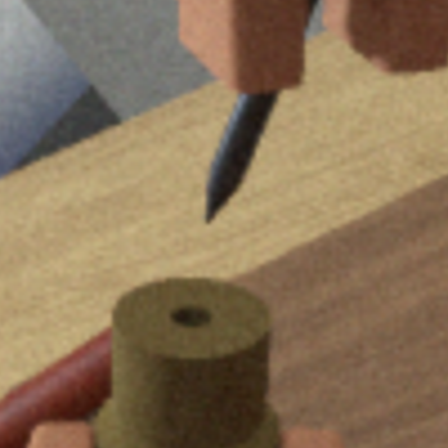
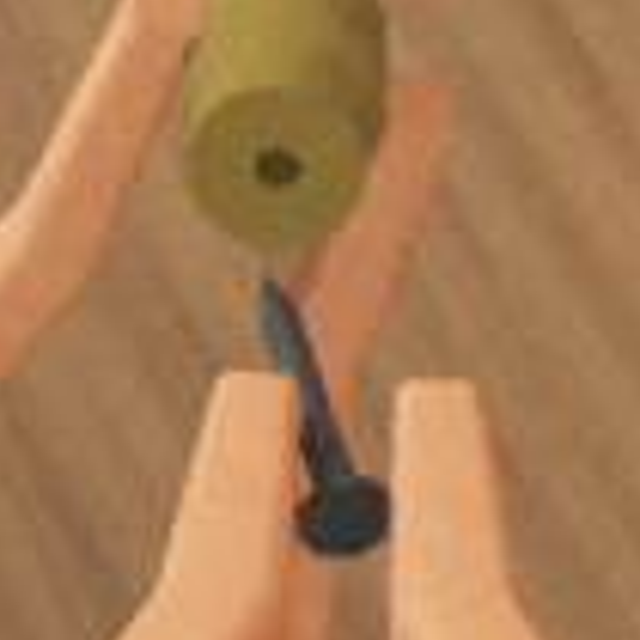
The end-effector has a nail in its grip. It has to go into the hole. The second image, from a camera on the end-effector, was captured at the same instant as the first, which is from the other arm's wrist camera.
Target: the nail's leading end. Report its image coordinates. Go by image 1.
(207, 222)

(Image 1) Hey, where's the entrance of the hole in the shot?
(191, 315)

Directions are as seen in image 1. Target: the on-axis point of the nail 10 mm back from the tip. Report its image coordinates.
(245, 128)

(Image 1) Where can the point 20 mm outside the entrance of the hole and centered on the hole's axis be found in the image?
(197, 121)

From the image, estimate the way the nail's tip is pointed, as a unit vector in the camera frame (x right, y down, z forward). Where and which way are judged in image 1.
[-0.33, 0.80, 0.51]

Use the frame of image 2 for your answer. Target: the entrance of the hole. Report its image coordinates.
(276, 169)

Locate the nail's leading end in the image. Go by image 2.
(265, 276)

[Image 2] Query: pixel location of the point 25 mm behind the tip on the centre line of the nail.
(337, 492)

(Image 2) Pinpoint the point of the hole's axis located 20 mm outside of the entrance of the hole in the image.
(263, 287)

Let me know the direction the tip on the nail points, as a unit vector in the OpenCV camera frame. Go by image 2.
[-0.27, -0.59, 0.76]

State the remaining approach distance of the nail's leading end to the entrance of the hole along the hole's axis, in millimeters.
11.8 mm

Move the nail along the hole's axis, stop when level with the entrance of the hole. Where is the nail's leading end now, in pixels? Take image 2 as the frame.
(273, 208)

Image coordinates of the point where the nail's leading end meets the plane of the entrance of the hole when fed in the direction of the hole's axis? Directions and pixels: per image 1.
(203, 335)

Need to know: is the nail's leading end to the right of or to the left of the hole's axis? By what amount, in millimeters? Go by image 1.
Right, 1.1 mm

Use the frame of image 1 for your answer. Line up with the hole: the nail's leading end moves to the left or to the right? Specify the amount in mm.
Left, 1.1 mm

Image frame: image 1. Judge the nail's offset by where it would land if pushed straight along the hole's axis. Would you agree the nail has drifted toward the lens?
Yes

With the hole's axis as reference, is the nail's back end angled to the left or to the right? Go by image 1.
Right

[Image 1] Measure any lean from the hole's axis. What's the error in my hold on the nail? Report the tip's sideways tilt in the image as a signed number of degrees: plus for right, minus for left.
-17.6°

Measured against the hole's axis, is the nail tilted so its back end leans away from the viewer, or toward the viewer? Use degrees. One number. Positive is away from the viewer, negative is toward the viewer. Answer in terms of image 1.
-3.5

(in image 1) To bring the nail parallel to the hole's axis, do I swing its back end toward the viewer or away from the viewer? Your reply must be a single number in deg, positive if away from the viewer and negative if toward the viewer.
3.5
